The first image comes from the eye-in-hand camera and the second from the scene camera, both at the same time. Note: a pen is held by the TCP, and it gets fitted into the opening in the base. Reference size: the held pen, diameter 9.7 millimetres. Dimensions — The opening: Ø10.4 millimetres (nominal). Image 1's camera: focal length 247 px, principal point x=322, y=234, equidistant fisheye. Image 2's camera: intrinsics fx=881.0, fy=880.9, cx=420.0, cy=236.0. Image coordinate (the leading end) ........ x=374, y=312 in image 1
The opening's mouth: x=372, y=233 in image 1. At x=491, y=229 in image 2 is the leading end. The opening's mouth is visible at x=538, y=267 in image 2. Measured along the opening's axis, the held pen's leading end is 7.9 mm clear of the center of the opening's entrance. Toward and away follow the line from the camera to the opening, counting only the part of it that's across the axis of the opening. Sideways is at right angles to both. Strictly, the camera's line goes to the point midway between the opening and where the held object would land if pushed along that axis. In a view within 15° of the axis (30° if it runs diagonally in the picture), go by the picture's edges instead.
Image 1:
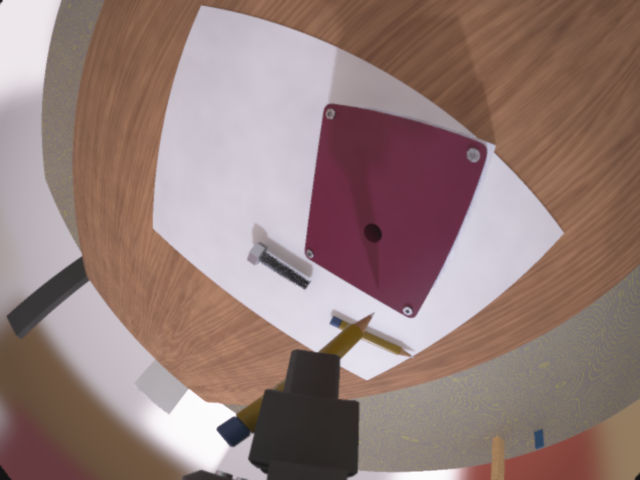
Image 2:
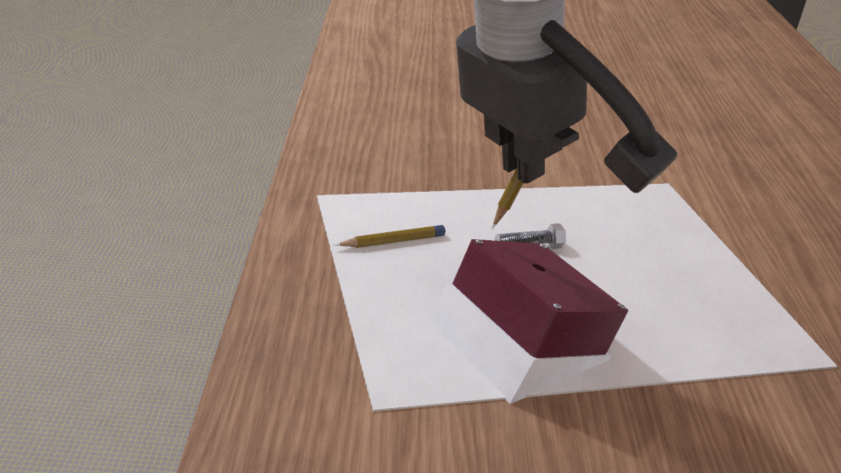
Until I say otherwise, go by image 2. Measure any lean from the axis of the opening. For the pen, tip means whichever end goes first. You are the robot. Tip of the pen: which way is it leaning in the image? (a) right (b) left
b
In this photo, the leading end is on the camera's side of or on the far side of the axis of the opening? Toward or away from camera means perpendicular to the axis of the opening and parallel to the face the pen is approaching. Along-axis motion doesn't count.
Far side
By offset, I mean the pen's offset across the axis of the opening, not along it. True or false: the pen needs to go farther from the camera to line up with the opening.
False
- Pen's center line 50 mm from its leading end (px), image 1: x=314, y=369
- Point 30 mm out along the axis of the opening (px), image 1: x=339, y=257
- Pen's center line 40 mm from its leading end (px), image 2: x=516, y=182
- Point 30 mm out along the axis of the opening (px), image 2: x=556, y=231
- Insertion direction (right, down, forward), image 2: [-0.36, 0.87, 0.34]
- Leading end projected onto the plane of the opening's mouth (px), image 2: x=487, y=238
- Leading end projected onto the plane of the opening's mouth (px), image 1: x=380, y=305
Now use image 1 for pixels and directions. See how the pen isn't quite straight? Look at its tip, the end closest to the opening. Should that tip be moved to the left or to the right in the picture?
Left
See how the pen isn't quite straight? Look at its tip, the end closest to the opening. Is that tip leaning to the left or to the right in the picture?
Right
